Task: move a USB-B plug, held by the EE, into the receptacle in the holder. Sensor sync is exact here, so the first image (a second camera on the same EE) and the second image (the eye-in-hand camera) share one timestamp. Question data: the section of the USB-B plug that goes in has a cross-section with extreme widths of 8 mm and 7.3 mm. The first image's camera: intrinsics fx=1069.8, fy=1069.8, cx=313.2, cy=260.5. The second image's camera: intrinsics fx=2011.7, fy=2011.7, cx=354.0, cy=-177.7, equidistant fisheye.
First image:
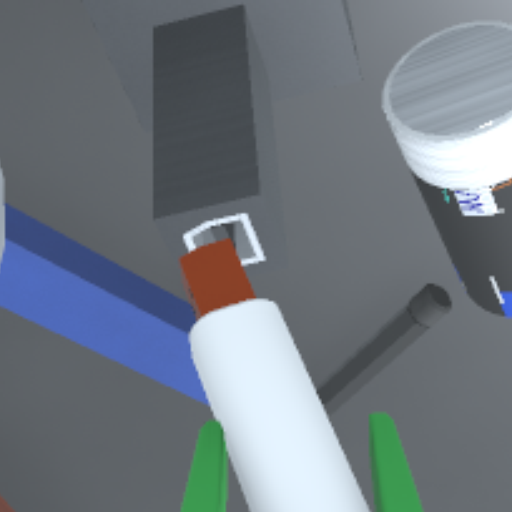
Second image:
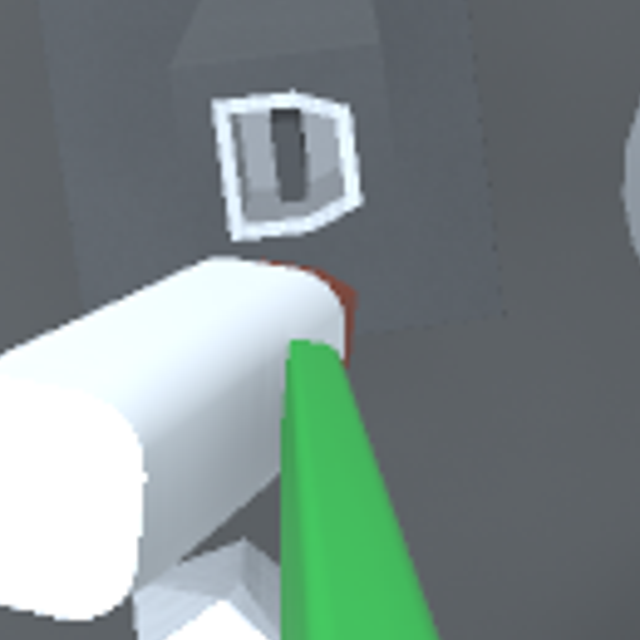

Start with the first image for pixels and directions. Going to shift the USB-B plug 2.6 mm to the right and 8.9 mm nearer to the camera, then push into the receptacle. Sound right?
Not yet. That move goes the wrong way. Tilt the USB-B plug's rear end 16 degrees to the left and 3 degrees nearer to the camera, pivoting on its leading end. Turn it 13 degrees anticlockwise, as seen from its rear end. Move the USB-B plug 2.6 mm to the right and 8.9 mm further from the camera. Then slide it straight in.
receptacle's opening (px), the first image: (223, 244)
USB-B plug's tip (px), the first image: (205, 262)
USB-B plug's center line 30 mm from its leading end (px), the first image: (281, 446)
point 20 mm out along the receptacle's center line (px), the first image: (228, 351)
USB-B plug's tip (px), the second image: (305, 320)
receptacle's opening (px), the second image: (288, 163)
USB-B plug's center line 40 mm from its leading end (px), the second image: (101, 453)
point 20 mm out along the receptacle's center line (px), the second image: (284, 224)
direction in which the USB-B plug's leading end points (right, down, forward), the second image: [0.25, 0.06, 0.97]
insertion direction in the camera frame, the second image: [-0.02, -0.04, 1.00]
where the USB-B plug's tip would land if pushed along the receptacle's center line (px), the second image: (306, 279)
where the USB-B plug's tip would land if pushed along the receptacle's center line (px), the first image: (203, 203)

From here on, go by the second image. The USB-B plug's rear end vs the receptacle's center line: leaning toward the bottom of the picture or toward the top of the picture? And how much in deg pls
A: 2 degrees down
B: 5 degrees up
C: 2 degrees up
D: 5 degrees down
B

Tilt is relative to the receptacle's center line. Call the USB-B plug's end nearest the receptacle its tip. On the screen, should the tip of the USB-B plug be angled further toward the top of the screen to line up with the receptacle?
Yes
